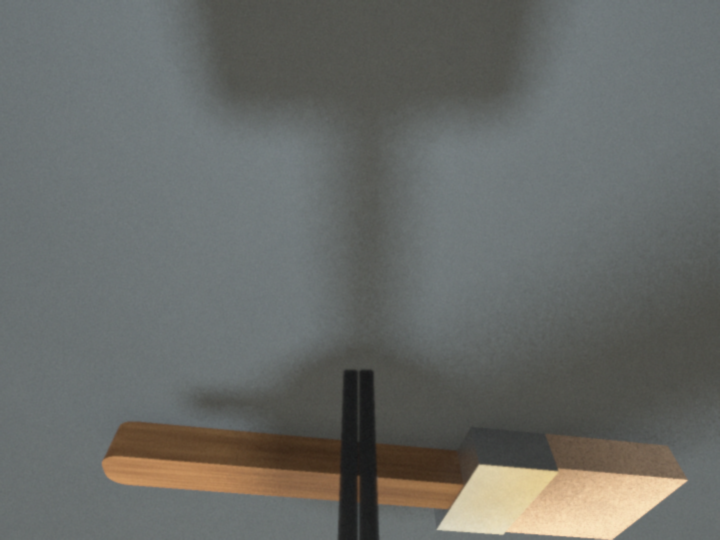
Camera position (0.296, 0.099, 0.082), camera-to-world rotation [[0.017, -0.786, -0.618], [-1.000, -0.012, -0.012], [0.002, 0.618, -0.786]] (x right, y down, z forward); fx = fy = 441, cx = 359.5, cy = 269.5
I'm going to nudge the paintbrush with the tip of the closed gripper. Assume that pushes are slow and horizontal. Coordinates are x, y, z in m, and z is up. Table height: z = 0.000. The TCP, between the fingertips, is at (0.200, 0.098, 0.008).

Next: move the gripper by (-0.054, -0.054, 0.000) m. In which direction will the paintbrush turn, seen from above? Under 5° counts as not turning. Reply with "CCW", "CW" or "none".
CW
